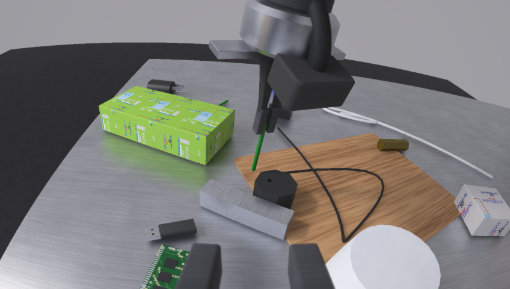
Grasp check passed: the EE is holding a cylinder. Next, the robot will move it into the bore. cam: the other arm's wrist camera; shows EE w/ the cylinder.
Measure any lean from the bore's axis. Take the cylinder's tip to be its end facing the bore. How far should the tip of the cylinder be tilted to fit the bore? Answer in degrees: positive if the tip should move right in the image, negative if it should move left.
+5°
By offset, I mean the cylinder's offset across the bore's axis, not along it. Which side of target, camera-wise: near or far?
Far.
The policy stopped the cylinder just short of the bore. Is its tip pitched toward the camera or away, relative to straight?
Its tip is pitched away from the camera.
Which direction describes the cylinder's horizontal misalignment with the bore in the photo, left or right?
Left
